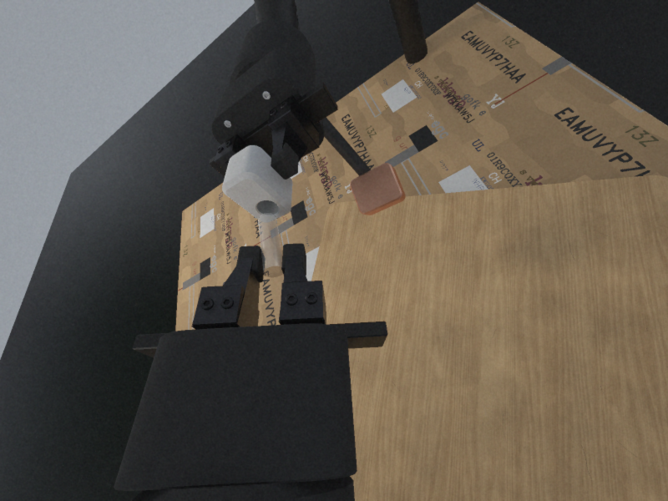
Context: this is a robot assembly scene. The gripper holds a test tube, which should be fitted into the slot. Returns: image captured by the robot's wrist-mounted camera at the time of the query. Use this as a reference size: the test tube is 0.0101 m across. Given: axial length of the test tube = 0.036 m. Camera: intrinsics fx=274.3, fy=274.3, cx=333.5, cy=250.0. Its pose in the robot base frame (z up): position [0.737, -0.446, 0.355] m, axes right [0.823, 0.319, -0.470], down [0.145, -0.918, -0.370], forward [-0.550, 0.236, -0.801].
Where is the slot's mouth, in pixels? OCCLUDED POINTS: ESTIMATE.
[267, 208]

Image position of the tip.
[267, 218]

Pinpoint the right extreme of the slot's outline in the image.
[278, 210]

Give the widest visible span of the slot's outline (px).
22

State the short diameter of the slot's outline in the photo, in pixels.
14

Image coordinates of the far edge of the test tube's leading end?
[266, 224]

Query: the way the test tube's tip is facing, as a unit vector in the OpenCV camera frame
[-0.23, -0.79, 0.57]

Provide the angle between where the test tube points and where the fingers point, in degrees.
11

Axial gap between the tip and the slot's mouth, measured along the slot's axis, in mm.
7 mm

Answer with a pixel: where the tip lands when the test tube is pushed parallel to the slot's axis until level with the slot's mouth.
[268, 209]

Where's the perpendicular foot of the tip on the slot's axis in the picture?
[266, 218]

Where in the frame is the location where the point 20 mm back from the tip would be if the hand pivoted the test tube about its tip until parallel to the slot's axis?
[263, 248]

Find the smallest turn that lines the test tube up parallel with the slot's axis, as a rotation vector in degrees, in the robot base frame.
[-3, -3, -10]

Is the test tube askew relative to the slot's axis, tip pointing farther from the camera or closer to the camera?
Farther

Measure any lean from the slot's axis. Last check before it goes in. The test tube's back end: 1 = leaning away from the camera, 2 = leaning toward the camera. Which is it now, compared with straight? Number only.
2

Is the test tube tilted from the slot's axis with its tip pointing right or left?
Left

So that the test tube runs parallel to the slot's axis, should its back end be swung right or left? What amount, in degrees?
10° left

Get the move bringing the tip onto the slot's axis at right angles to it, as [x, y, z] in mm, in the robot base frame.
[0.0, 0.1, 0.6]

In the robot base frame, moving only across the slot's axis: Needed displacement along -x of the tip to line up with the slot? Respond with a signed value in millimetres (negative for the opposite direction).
0

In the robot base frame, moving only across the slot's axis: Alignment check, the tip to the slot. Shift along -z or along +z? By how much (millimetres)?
1 mm +z

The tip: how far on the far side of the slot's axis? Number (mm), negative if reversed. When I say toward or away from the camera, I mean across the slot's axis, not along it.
0

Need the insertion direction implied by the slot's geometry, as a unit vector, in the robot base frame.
[-0.47, 0.88, -0.12]
